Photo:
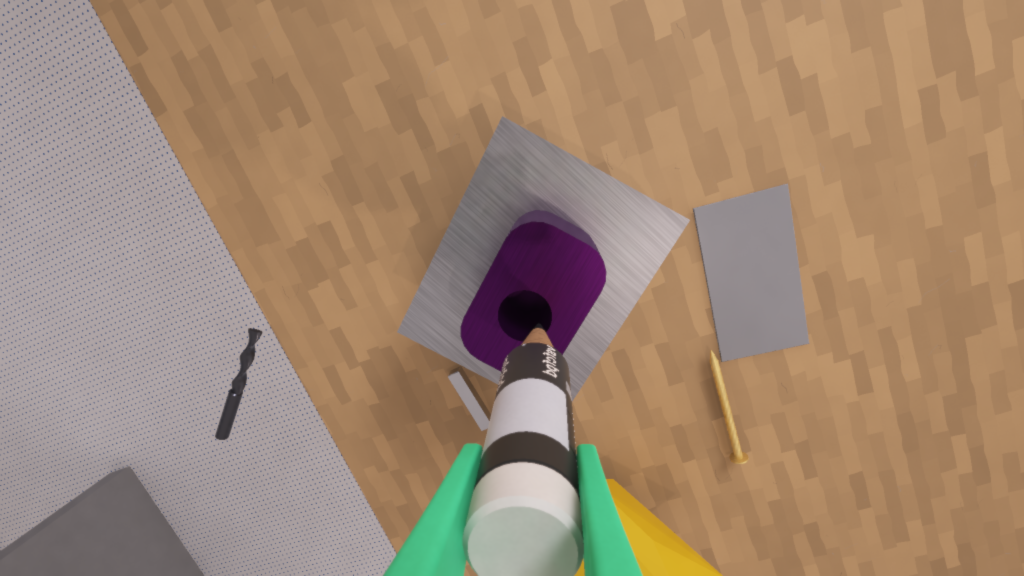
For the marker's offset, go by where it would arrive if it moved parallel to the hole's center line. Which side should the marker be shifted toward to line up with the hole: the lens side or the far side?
the lens side
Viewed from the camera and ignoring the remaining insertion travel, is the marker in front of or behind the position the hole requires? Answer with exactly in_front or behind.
behind
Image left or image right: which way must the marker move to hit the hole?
Image left
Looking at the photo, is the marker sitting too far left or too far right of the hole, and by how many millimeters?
Too far right, 5 mm
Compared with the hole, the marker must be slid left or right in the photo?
Left
